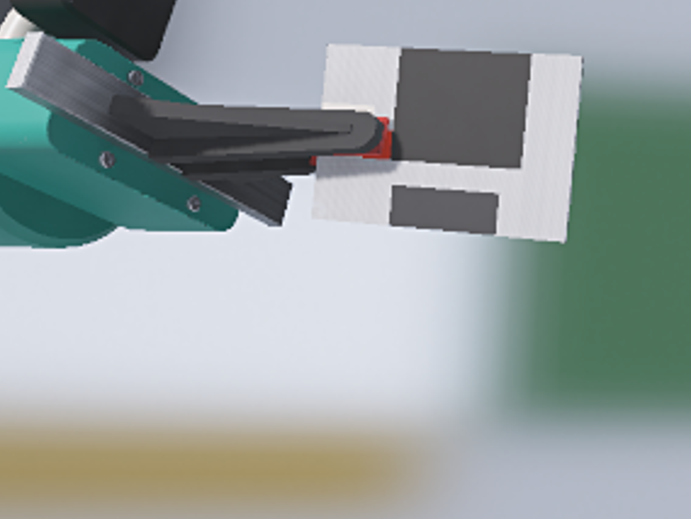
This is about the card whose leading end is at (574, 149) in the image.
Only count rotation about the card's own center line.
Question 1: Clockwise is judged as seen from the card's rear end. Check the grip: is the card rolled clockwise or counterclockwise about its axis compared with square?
clockwise

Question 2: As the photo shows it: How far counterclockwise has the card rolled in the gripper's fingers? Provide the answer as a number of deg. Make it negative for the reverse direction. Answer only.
18

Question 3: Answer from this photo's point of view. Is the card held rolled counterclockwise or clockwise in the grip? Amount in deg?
counterclockwise, 18 deg

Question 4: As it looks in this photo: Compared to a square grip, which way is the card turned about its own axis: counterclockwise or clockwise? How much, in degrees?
counterclockwise, 18 deg
